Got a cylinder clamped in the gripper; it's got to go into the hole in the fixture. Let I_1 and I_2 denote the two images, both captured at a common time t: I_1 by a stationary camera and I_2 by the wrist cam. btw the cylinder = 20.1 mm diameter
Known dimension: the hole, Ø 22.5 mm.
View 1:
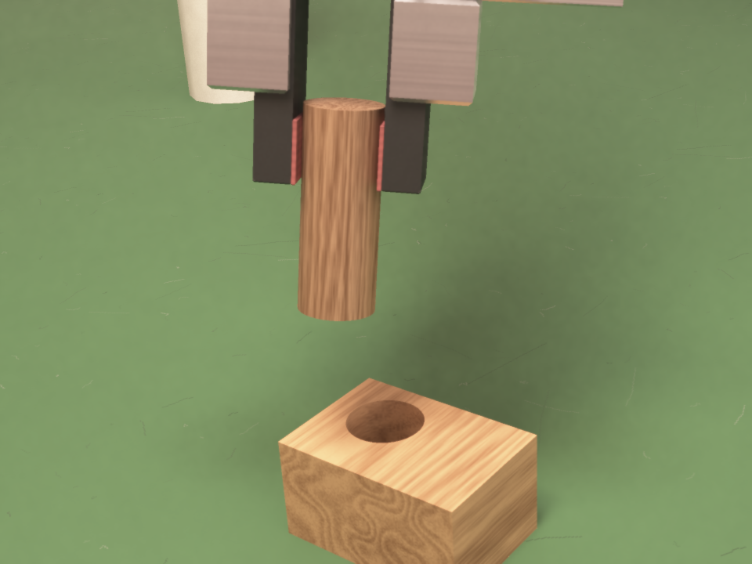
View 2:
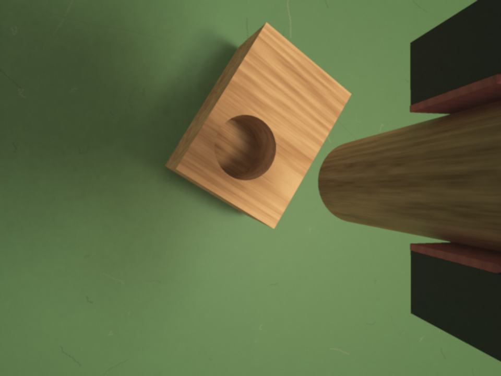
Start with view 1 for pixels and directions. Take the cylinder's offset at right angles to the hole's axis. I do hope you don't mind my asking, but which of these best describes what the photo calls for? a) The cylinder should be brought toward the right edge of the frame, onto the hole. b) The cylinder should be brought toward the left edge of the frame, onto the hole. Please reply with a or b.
a
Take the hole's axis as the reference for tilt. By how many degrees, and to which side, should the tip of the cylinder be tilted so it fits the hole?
6.7° to the right
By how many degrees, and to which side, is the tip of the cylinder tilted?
6.7° to the left
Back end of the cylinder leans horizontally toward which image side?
Right
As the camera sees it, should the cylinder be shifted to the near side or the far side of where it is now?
the far side
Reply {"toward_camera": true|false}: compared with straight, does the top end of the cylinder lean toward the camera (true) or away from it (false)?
{"toward_camera": false}
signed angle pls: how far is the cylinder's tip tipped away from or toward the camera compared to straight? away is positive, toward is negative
-7.8°
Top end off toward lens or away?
away
